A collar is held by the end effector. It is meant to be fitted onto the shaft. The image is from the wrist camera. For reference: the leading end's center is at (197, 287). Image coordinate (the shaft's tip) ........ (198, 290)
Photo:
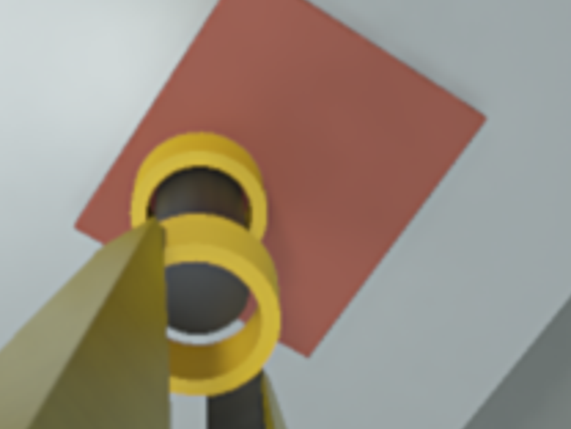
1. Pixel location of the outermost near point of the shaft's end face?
(198, 242)
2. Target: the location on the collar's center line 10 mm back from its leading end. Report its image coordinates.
(195, 314)
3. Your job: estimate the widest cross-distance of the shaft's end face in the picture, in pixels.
104
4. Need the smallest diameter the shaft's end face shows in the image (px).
93
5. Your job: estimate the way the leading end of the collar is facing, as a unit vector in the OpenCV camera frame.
[-0.01, -0.31, 0.95]
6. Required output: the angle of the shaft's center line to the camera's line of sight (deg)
28
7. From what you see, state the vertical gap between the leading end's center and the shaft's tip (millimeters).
0.7
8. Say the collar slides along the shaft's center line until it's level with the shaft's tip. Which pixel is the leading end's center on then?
(197, 285)
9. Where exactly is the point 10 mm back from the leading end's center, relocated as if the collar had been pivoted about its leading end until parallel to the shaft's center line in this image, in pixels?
(197, 315)
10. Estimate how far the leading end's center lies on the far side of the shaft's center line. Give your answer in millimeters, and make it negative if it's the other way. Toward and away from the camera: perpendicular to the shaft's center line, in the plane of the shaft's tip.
-0.8
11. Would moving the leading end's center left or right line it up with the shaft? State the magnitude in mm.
0.1 mm right
